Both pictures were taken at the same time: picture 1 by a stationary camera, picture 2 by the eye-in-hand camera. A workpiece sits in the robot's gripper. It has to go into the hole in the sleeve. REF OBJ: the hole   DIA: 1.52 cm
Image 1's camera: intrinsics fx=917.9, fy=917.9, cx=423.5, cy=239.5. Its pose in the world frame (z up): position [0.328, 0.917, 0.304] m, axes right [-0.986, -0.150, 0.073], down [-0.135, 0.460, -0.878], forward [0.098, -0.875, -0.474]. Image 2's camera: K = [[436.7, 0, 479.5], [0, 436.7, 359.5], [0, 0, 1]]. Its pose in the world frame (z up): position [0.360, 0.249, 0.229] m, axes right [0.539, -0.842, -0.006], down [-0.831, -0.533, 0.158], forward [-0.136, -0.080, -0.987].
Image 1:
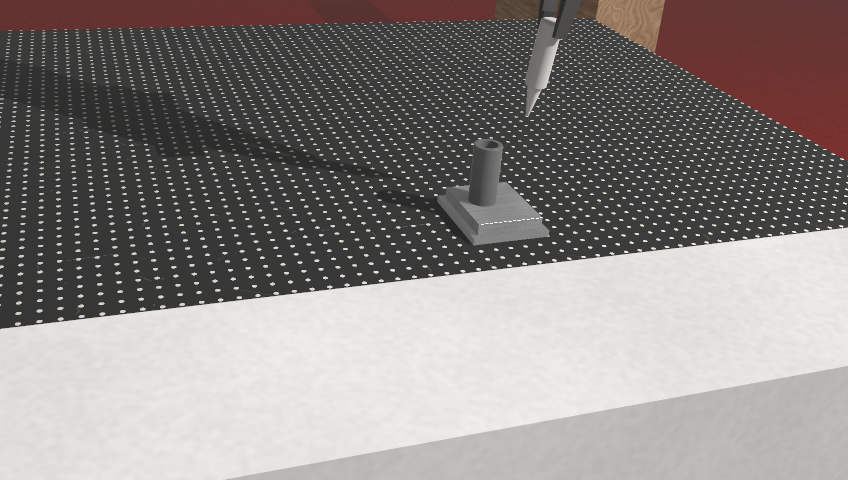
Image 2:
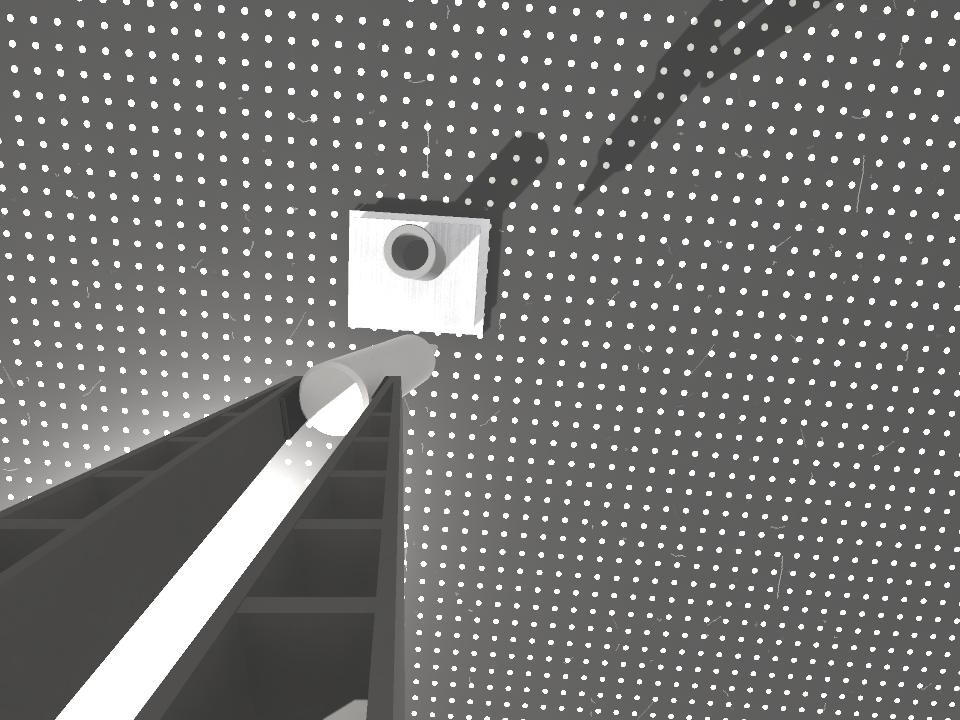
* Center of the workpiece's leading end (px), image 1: (527, 115)
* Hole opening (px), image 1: (488, 144)
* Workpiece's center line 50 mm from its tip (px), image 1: (543, 55)
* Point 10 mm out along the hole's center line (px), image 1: (489, 131)
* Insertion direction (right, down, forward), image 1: [-0.07, 0.88, 0.47]
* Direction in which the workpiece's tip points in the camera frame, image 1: [-0.16, 0.78, 0.60]
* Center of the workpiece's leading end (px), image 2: (435, 347)
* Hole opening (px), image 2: (409, 251)
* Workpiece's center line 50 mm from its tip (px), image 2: (382, 374)
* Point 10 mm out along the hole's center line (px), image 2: (405, 249)
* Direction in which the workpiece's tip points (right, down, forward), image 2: [0.19, -0.18, 0.97]
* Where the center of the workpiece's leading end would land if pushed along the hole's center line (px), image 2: (438, 342)
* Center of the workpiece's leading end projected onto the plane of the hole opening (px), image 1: (524, 134)

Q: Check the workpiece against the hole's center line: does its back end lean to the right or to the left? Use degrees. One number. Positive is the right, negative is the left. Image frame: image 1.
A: 6

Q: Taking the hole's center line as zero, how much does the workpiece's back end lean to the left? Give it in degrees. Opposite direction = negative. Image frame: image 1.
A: -6

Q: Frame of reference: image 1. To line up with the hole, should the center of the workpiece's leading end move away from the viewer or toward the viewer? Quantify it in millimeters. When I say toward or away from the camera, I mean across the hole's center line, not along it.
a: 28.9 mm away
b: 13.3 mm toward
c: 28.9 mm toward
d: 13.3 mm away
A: c

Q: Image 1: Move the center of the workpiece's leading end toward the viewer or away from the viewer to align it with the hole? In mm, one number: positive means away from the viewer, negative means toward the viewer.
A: -28.9

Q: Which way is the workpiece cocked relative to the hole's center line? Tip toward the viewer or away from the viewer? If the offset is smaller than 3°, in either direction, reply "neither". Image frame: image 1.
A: Away

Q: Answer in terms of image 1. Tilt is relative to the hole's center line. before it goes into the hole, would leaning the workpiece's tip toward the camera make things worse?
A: no
